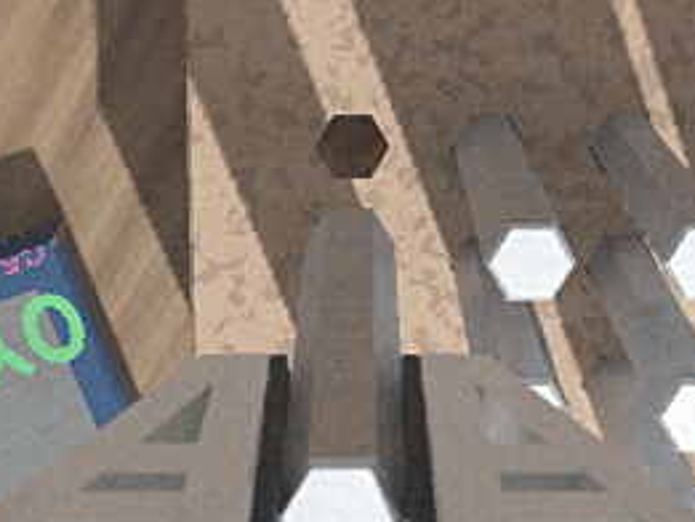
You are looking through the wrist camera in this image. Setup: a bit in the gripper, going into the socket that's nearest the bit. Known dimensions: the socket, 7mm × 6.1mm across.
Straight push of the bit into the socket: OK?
Yes. It's lined up and straight, so push it straight in.
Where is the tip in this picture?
(350, 243)
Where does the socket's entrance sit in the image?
(352, 146)
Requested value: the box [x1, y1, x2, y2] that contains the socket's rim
[317, 114, 388, 178]
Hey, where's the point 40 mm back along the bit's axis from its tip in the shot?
(341, 511)
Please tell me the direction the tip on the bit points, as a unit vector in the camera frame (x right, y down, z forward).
[0.01, -0.19, 0.98]
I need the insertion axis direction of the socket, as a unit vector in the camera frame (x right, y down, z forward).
[0.00, -0.18, 0.98]
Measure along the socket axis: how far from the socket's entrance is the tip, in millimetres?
Can't tell exactly from nearly end-on: probably 17 to 32 mm. A look from the side would help.
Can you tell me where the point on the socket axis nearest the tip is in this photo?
(352, 242)
